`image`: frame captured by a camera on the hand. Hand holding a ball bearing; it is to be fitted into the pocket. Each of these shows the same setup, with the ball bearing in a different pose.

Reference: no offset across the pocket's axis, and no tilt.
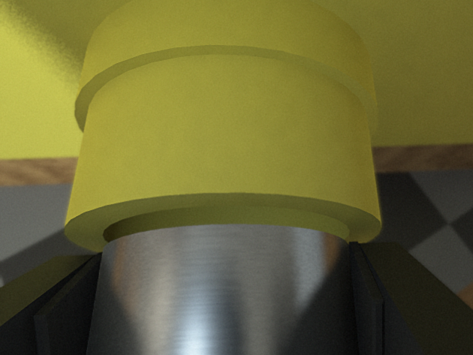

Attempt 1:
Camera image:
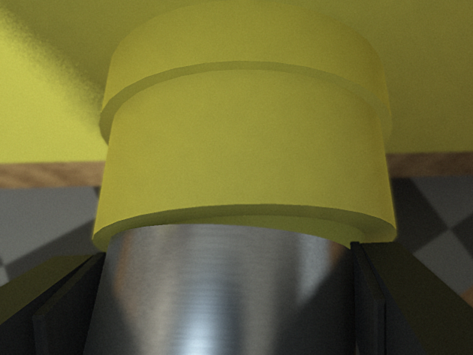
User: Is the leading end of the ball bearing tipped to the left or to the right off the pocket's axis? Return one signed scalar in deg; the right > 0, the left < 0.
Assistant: 4
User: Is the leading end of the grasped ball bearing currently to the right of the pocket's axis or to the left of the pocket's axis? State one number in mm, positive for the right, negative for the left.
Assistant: -2
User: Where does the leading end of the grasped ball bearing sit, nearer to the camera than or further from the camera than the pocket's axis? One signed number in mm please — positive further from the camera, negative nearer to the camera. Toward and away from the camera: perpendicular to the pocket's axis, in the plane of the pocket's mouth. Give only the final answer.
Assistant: -2
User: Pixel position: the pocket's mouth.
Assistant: (250, 246)
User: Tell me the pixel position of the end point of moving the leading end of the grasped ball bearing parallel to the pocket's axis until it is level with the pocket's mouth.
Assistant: (235, 243)

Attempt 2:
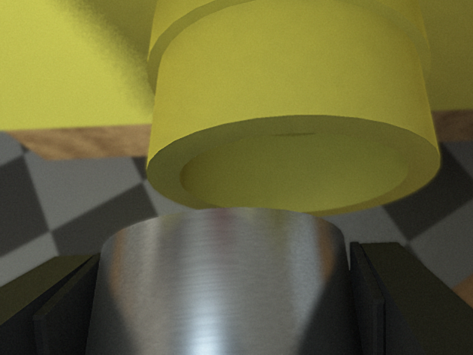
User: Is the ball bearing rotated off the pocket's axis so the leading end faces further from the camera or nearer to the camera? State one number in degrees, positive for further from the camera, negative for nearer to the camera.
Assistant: 6
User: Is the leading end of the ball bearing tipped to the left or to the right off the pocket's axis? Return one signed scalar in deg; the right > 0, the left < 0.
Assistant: -2
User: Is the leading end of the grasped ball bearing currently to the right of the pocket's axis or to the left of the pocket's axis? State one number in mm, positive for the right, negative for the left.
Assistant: -11
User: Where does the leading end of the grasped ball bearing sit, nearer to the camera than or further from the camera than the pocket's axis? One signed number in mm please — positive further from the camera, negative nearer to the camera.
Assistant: 2
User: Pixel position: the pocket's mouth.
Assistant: (294, 182)
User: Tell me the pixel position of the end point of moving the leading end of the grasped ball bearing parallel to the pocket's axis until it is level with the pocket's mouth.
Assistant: (230, 186)

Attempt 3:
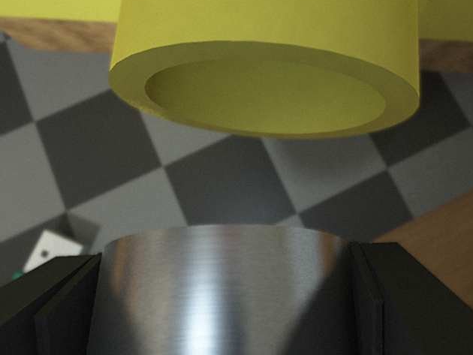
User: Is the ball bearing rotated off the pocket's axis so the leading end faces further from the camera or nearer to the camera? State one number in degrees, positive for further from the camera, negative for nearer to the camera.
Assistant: 13
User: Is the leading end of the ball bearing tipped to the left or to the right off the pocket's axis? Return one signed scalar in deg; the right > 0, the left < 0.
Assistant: -4
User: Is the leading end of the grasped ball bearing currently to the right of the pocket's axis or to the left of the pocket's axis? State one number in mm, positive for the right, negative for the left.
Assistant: -4
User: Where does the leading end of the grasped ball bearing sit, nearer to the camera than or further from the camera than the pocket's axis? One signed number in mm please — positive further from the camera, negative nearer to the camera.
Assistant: 4
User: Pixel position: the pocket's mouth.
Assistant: (266, 106)
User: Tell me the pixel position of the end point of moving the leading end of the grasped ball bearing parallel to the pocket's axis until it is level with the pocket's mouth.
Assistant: (243, 111)
